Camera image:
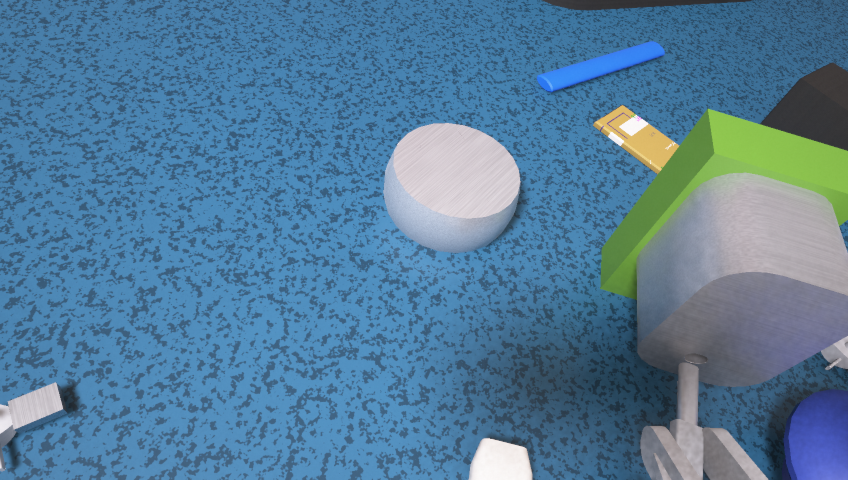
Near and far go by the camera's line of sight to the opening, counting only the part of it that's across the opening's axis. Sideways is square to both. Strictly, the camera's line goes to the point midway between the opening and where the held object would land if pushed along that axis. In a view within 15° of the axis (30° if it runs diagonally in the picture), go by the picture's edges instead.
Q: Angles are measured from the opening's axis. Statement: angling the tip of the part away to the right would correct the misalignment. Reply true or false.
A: false
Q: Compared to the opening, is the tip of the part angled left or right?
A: Right.
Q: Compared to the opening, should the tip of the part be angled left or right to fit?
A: Left.
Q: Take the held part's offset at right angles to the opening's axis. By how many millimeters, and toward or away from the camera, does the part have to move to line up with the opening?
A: 2 mm toward the camera.
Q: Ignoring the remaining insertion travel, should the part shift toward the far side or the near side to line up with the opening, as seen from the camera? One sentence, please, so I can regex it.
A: It should shift toward the near side.
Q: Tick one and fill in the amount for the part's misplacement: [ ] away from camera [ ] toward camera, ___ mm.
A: Away from camera, 2 mm
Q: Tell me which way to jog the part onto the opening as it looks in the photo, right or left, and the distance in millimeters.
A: Right, 2 millimeters
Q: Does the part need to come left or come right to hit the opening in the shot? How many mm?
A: Right, 2 mm
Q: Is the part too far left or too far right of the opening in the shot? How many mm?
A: Left, 2 mm
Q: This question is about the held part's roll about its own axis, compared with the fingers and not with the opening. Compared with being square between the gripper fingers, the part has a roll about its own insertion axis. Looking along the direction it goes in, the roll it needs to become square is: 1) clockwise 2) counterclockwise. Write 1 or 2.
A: 2
